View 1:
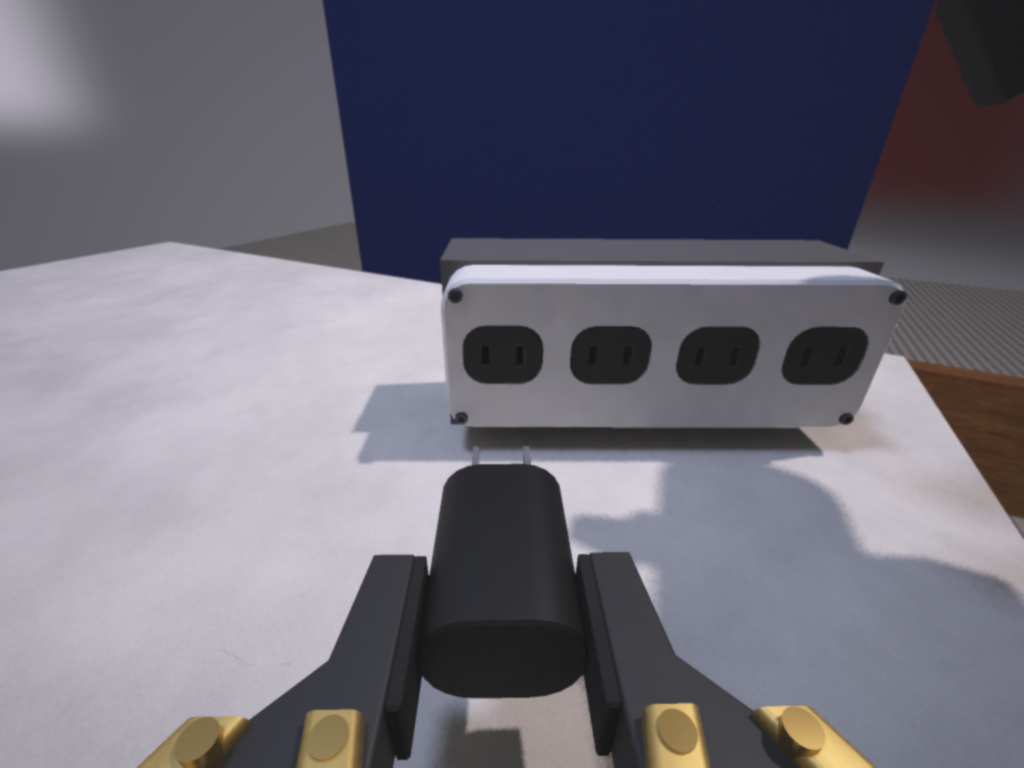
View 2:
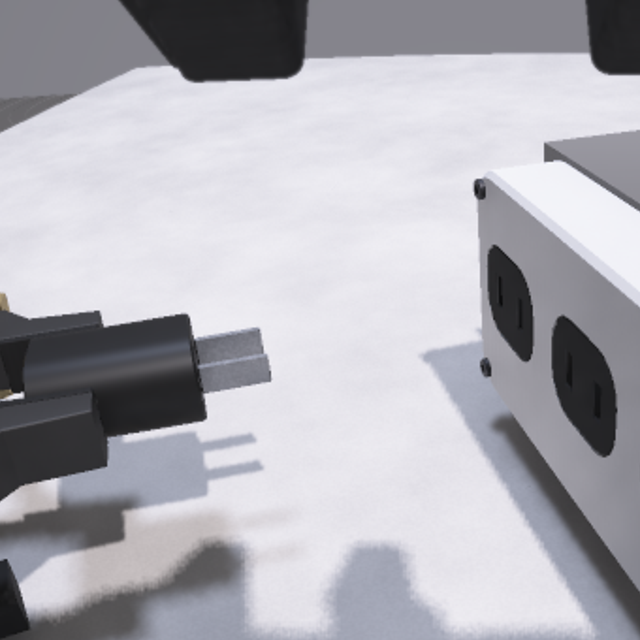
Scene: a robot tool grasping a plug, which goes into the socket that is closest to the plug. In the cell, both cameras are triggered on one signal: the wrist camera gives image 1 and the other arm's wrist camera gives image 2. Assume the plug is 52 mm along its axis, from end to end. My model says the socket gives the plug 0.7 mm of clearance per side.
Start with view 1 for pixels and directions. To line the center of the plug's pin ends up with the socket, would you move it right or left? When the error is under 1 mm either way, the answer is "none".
none

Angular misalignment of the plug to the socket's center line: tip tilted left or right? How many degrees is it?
left, 1°

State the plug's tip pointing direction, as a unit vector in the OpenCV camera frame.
[-0.02, -0.47, 0.88]

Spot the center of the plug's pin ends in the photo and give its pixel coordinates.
[501, 455]

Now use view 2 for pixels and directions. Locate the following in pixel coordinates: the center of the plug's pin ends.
[265, 353]

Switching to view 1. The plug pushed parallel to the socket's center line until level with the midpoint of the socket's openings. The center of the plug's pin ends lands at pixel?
[502, 359]

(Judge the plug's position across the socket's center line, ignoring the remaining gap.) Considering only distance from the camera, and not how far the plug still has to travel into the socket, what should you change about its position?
Move it closer to the camera

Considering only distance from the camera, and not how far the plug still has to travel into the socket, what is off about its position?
It is too far from the camera

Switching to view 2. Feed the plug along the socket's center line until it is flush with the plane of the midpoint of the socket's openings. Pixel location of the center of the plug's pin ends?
[509, 307]

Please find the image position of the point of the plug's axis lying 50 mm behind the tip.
[45, 391]

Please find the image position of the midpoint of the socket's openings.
[508, 302]

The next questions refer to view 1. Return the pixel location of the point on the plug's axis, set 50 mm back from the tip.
[502, 649]

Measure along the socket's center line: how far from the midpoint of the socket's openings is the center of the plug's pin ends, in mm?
57.0 mm

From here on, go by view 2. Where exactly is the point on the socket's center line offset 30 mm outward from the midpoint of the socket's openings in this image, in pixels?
[383, 326]

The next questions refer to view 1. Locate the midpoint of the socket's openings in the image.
[502, 355]

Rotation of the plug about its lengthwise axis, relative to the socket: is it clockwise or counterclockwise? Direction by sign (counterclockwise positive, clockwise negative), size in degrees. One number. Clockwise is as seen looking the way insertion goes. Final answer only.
0

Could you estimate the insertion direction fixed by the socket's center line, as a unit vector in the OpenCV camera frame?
[0.00, -0.47, 0.88]
